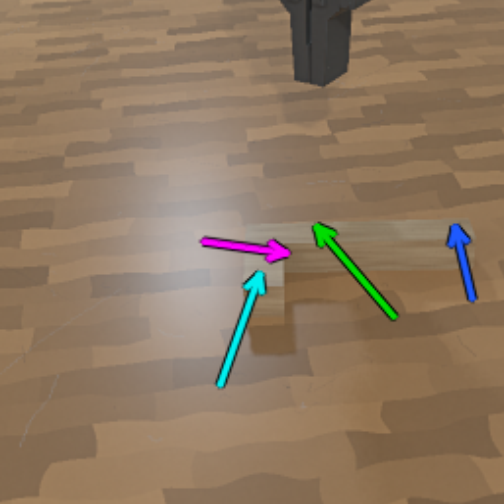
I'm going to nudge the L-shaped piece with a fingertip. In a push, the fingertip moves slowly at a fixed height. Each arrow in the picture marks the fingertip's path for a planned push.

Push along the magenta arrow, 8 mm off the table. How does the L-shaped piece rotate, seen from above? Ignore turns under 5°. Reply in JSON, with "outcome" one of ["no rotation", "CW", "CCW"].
{"outcome": "no rotation"}
